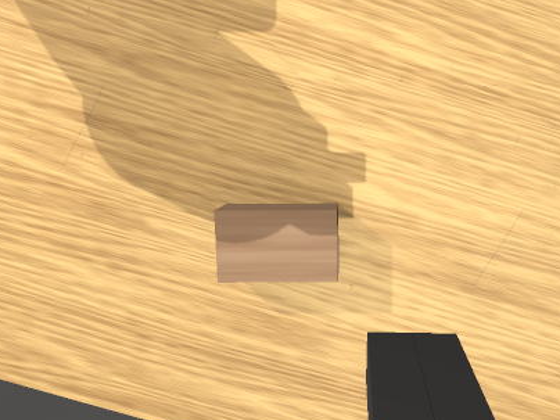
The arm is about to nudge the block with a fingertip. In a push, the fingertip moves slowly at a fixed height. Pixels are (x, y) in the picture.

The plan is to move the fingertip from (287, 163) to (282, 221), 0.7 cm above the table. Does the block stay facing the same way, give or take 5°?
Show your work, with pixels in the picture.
In the picture, it goes mostly down.
The center of mass is at (279, 241).
The push's line passes through the center of mass.
Pushing down, through the center of mass, slides it with almost no turn.
Answer: Yes.
